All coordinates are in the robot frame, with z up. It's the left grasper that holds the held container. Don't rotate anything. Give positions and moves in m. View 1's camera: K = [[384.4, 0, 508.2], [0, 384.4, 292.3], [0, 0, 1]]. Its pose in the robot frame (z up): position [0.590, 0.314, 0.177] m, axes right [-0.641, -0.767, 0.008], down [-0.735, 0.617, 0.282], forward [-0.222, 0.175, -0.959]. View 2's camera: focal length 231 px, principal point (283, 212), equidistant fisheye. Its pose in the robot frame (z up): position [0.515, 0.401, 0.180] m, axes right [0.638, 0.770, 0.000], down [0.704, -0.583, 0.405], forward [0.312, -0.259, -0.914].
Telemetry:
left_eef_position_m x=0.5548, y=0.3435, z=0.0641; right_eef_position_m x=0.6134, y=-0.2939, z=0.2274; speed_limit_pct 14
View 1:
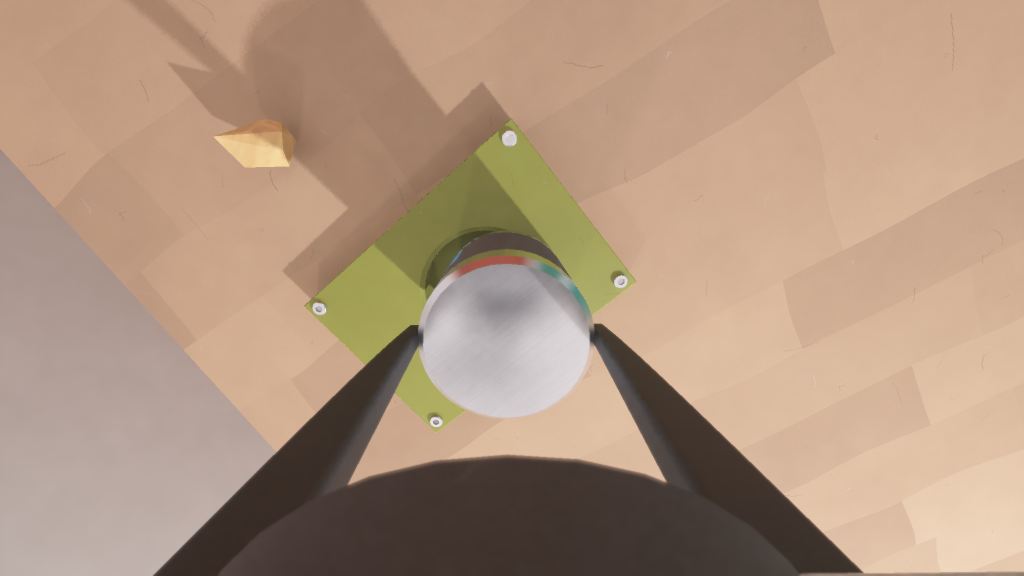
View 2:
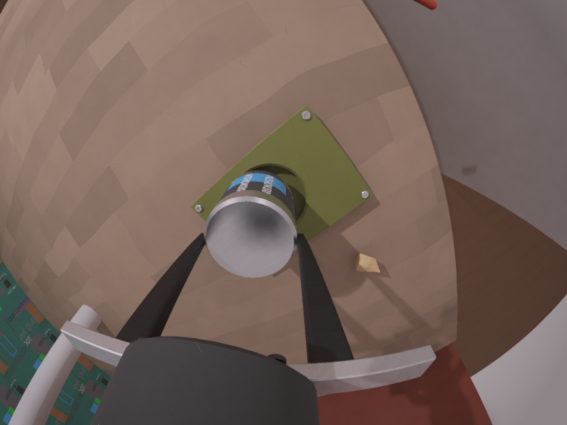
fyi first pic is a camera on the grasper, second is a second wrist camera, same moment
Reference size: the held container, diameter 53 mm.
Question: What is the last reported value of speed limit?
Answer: 14%
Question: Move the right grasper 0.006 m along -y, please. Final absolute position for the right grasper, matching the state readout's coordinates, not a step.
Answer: x=0.6134, y=-0.2999, z=0.2274
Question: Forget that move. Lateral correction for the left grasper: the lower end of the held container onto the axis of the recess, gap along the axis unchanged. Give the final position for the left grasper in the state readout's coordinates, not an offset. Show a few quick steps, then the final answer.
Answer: Now at x=0.5548, y=0.3435, z=0.0641
Move by x=0.0043, y=0.0079, z=0.0000
x: 0.5548 + 0.0043 = 0.5591
y: 0.3435 + 0.0079 = 0.3514
z: 0.0641 + 0.0000 = 0.0641
=> x=0.5591, y=0.3514, z=0.0641
